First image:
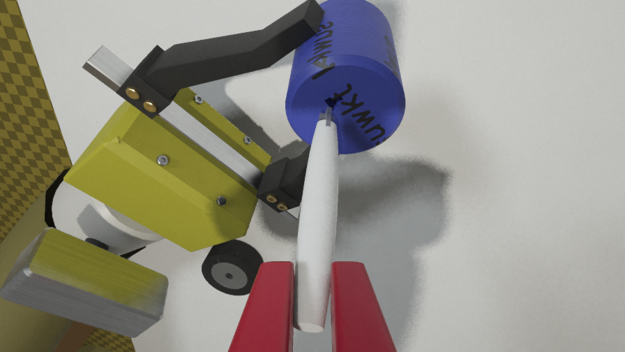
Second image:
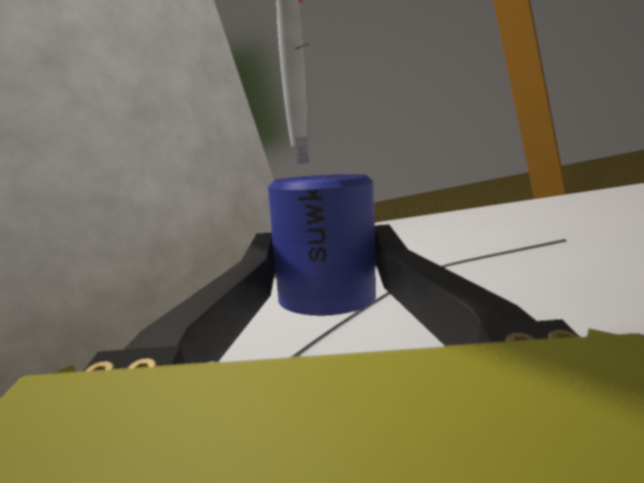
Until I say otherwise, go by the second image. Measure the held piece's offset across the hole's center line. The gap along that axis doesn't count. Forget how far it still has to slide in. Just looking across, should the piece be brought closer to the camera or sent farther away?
farther away
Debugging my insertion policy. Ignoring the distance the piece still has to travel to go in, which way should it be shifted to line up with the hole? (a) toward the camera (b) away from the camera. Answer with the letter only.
b
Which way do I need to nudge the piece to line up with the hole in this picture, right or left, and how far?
Right, 1 mm
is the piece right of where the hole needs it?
no
